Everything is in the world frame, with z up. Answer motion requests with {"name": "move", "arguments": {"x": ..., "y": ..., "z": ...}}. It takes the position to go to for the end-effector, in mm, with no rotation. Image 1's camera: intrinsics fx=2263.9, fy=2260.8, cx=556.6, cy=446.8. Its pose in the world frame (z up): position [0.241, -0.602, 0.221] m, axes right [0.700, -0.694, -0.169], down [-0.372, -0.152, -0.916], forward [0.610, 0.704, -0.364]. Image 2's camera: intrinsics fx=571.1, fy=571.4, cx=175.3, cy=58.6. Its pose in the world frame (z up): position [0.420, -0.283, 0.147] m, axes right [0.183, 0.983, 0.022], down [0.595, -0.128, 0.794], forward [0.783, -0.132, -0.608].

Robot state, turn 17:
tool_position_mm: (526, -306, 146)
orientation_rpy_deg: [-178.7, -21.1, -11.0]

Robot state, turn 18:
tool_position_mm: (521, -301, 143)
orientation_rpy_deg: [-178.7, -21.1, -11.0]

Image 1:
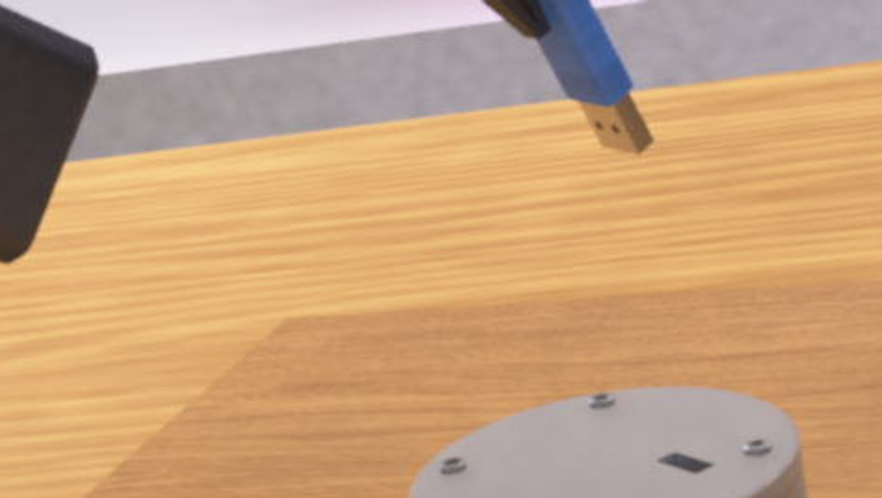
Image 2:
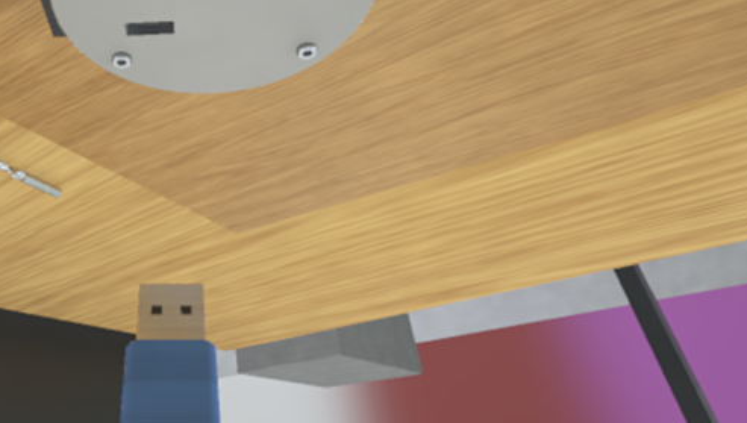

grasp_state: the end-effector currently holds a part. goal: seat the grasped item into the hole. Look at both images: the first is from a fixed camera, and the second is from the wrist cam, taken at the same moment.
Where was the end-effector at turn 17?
(526, -306, 146)

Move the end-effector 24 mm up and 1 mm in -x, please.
{"name": "move", "arguments": {"x": 520, "y": -301, "z": 167}}

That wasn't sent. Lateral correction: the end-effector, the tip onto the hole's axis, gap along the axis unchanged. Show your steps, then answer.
Now at (521, -301, 143)
Move by (-3, -4, 0)
x: 521 - 3 = 518
y: -301 - 4 = -305
z: 143 + 0 = 143
Answer: {"name": "move", "arguments": {"x": 518, "y": -305, "z": 143}}
